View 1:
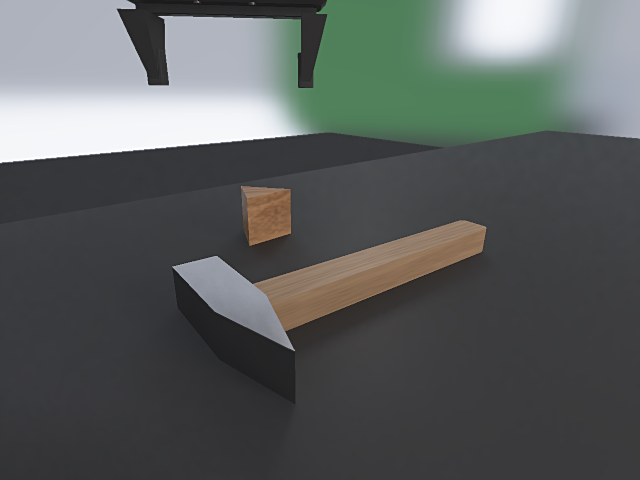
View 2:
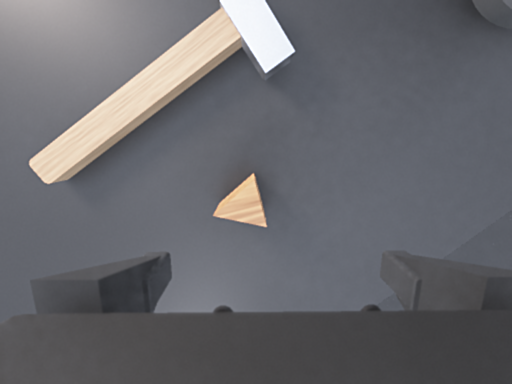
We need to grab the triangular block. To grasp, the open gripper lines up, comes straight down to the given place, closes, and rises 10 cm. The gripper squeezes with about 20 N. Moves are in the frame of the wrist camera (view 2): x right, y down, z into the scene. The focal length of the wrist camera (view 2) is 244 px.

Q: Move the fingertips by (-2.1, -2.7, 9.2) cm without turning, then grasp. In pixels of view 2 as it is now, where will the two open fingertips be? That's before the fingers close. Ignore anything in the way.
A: (185, 198) and (297, 197)

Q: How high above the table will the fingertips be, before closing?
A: 1.4 cm

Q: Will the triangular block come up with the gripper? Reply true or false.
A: true

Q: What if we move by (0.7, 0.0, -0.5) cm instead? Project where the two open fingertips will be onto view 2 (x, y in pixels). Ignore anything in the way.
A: (183, 268) and (401, 267)

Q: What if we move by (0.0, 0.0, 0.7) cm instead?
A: (177, 260) and (372, 259)

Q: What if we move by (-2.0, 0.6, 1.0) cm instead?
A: (135, 272) and (327, 271)

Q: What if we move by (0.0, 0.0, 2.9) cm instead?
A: (190, 249) and (353, 248)

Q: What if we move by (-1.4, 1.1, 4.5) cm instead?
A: (174, 261) and (320, 260)

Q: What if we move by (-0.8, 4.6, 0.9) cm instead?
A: (161, 357) and (353, 355)

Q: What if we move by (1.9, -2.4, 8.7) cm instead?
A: (233, 202) and (348, 201)
